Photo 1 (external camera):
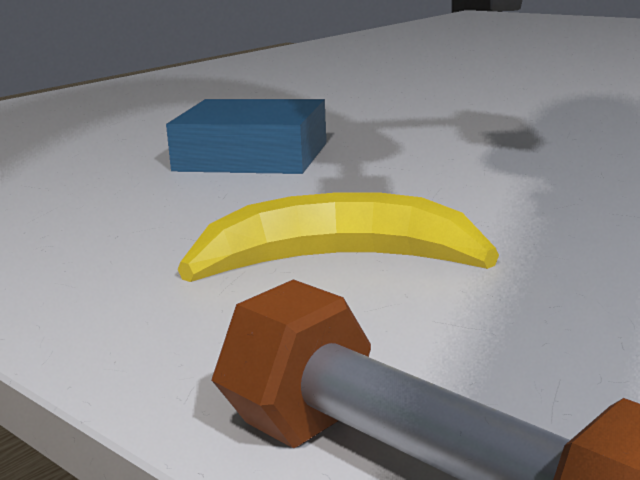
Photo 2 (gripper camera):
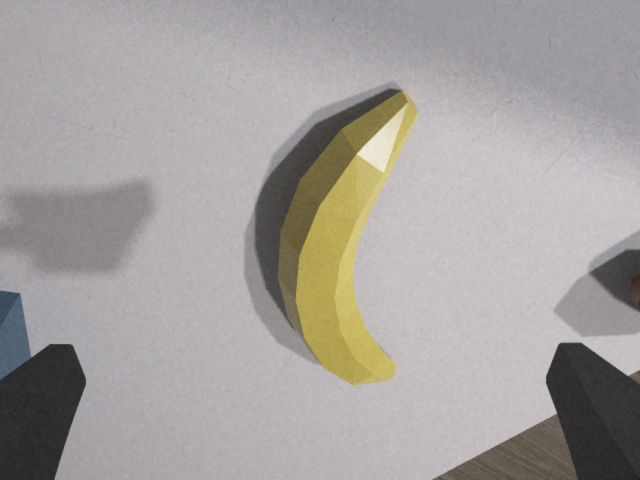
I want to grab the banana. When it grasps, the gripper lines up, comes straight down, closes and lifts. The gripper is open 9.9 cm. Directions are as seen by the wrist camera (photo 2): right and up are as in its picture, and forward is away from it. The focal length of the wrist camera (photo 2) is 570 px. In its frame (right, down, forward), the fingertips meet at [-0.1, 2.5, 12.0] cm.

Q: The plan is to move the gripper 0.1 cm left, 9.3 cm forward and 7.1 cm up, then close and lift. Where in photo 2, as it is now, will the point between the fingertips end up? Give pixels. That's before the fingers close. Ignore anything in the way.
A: [315, 116]

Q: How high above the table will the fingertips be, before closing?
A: 1.6 cm

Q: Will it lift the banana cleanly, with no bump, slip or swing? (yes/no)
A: no

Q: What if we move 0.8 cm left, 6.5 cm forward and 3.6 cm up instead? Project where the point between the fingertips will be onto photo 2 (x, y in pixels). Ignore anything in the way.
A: [292, 207]

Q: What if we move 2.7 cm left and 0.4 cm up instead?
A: [186, 342]

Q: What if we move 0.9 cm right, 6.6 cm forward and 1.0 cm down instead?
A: [344, 347]
